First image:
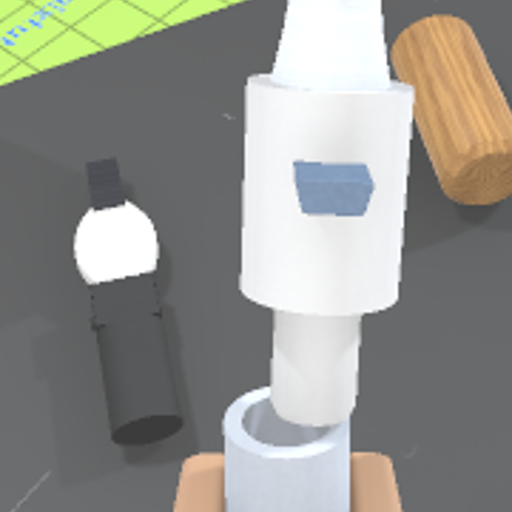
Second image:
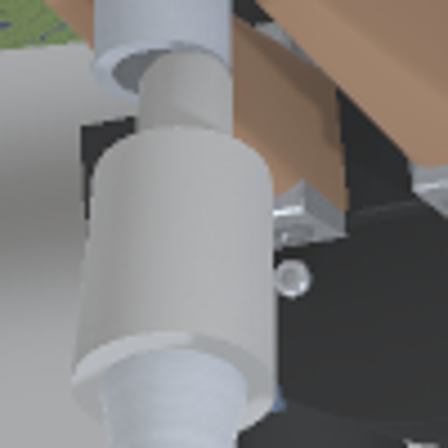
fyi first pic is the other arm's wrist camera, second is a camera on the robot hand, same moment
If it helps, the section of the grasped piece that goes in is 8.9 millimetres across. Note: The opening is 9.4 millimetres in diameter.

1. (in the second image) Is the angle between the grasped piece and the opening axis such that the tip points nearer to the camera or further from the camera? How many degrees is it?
12 degrees further
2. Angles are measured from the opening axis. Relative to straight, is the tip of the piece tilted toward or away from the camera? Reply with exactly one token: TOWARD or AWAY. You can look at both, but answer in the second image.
AWAY
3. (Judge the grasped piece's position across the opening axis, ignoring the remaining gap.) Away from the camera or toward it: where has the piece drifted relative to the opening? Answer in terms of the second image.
Toward it
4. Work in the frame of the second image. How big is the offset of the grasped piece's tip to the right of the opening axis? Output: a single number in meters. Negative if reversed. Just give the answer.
0.002
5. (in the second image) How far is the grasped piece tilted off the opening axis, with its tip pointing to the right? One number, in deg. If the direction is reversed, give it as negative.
2
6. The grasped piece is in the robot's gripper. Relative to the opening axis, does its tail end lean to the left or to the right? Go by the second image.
Left
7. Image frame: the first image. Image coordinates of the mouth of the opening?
(287, 420)
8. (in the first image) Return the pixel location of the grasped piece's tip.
(312, 411)
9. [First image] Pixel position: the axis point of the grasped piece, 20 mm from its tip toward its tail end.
(322, 221)
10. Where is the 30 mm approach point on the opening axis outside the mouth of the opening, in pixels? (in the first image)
(285, 149)
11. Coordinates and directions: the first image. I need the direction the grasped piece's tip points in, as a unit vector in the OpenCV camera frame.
[-0.05, 1.00, 0.07]
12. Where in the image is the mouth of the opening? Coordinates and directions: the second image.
(161, 74)
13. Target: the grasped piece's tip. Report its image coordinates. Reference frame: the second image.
(187, 77)
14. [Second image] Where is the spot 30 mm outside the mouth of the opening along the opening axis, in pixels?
(158, 373)
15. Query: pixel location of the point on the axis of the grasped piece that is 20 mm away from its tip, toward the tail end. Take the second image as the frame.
(179, 249)
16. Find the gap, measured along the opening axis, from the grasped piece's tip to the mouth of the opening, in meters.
0.001
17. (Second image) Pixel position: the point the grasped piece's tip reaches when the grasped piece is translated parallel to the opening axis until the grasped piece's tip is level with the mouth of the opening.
(187, 68)
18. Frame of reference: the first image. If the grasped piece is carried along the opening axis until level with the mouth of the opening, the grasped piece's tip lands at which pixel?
(312, 419)
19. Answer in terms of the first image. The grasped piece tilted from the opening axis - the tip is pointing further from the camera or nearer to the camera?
Nearer
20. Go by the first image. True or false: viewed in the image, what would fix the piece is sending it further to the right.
False
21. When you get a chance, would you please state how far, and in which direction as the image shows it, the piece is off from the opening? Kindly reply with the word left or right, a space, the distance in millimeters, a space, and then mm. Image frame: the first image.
right 3 mm
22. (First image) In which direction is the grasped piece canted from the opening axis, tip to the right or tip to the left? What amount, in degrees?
3 degrees left
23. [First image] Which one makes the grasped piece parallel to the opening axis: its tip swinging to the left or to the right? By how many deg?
3 degrees right
